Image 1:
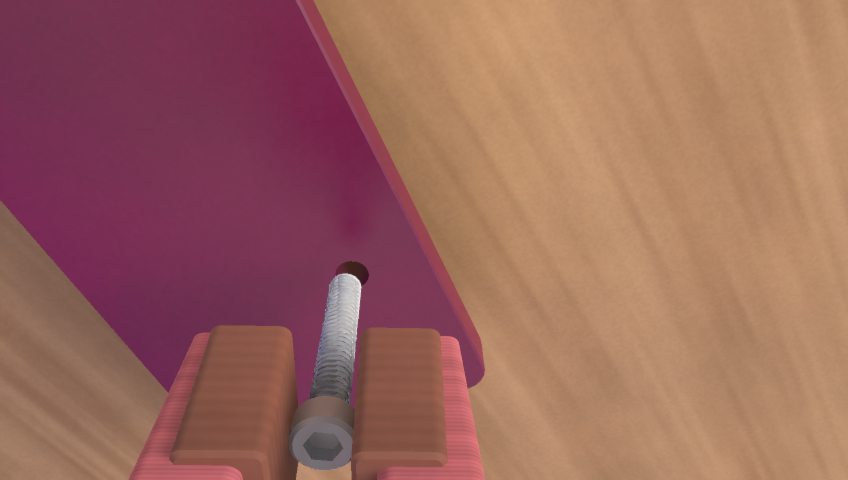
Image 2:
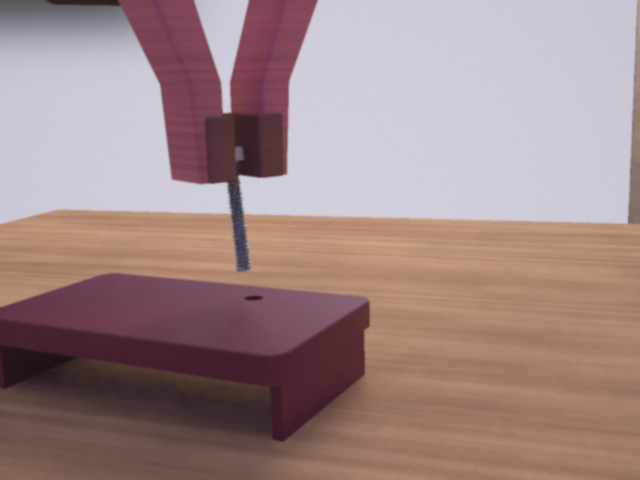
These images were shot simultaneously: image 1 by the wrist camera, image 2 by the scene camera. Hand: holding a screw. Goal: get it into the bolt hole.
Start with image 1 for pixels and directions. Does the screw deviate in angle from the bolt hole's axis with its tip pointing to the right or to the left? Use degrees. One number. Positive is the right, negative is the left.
1

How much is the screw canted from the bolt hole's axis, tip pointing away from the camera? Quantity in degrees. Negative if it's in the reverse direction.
8

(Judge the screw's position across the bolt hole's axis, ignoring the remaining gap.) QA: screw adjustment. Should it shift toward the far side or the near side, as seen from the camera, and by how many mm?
Far side, 3.4 mm

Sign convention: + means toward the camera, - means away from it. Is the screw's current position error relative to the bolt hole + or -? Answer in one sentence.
The error is +.

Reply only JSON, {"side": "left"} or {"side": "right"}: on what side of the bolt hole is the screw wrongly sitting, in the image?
{"side": "left"}

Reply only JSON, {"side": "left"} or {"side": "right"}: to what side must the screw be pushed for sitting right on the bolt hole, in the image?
{"side": "right"}
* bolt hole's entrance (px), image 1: (352, 274)
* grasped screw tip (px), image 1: (345, 286)
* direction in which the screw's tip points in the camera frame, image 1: [-0.03, -0.44, 0.90]
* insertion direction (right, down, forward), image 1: [-0.02, -0.56, 0.83]
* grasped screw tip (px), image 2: (244, 270)
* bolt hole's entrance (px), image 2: (253, 298)
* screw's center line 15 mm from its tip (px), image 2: (238, 219)
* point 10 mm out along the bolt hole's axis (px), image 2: (252, 264)
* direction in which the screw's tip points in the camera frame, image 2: [0.12, 0.99, 0.08]
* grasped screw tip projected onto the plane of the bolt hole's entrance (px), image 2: (245, 296)
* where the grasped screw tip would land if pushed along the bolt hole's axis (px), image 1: (349, 257)

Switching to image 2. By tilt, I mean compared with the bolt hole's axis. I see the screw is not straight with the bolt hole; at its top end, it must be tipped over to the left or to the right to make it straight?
It must be tipped to the right.

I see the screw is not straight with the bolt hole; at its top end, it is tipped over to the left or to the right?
It is tipped to the left.
